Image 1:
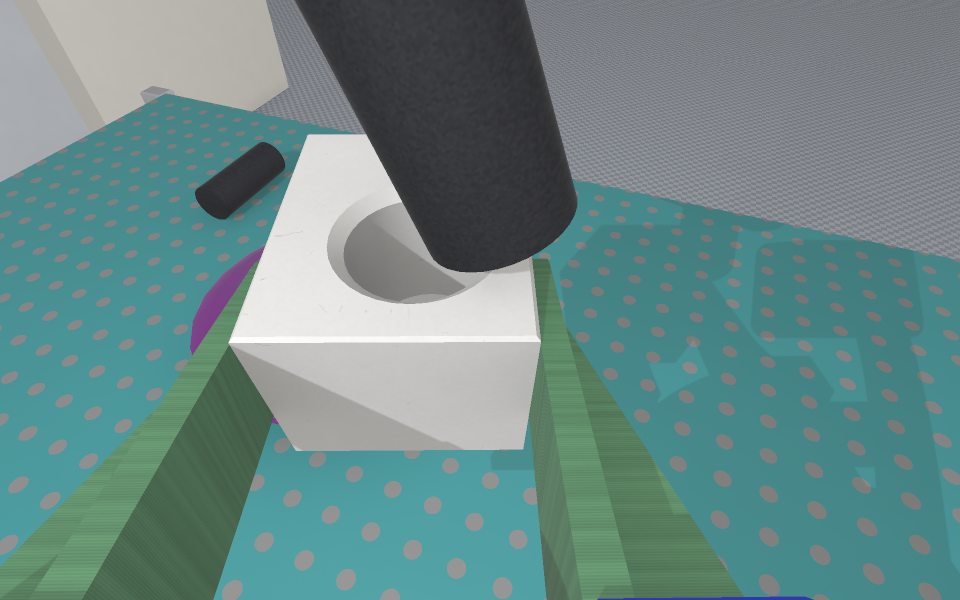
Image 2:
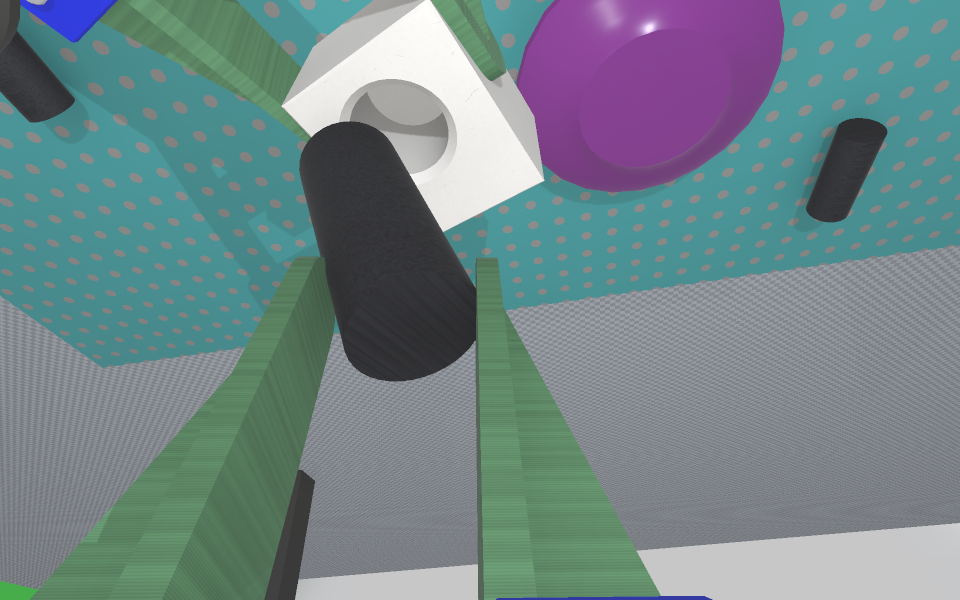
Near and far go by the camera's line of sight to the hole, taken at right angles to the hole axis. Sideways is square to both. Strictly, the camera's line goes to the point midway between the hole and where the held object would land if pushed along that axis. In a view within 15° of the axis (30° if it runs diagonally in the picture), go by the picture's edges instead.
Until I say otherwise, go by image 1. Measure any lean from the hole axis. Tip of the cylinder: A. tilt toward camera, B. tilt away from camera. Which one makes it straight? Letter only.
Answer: B
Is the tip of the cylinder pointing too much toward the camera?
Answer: Yes
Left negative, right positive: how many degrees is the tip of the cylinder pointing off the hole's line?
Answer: 20°
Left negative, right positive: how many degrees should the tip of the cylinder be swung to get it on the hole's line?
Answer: -20°
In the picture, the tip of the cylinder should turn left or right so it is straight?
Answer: left
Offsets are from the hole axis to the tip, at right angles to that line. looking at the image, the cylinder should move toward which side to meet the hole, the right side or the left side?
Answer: the left side
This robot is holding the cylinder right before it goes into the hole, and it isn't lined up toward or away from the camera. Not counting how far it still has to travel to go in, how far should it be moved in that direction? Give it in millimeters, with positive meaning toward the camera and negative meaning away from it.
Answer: -1.9 mm
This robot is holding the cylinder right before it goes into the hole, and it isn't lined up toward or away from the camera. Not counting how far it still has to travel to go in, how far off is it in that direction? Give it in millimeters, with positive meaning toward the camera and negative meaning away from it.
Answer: +1.9 mm
